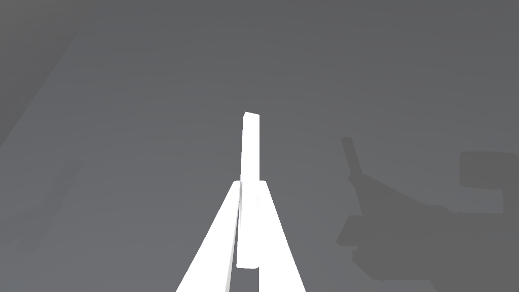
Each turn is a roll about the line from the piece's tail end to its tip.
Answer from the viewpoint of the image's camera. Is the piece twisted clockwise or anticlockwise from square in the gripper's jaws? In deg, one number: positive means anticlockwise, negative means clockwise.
-19
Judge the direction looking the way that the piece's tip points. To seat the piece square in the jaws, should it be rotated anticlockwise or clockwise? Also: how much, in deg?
anticlockwise, 19 degrees
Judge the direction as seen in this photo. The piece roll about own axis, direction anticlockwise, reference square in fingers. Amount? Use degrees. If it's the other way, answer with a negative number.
-19
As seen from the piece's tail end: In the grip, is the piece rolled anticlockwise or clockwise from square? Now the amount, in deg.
clockwise, 19 degrees
